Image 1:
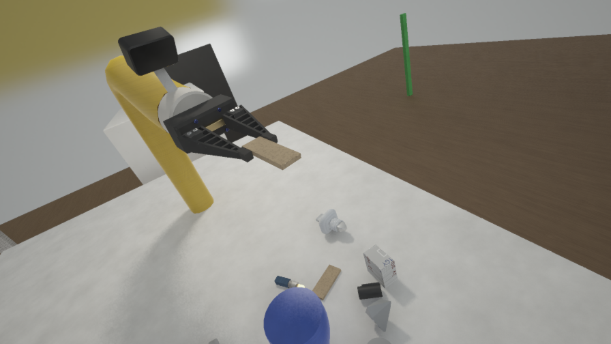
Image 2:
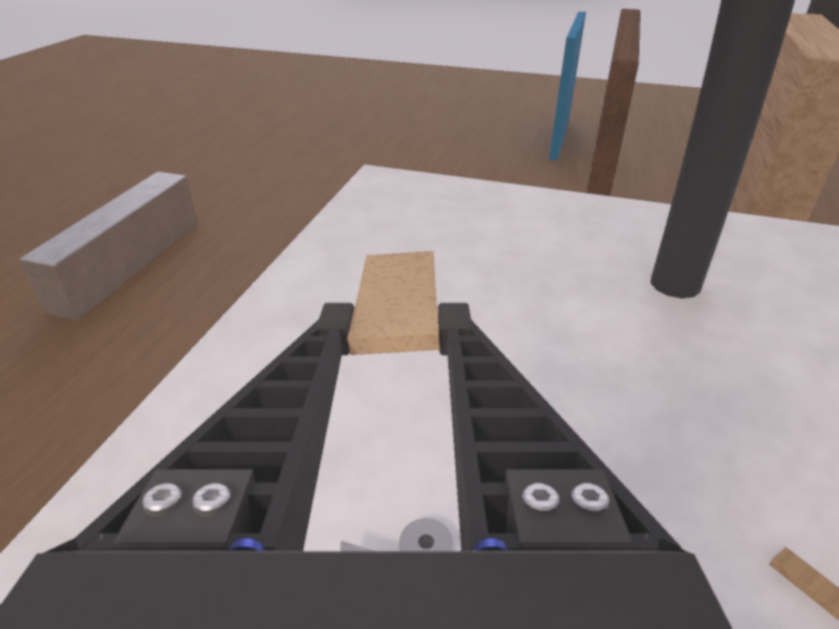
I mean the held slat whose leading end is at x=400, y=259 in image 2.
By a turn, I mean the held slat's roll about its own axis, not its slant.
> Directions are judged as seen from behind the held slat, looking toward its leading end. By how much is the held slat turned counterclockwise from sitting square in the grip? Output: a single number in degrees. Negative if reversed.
+4
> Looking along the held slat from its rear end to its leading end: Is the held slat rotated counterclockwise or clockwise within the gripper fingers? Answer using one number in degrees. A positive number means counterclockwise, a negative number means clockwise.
+4
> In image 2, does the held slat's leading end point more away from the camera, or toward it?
away
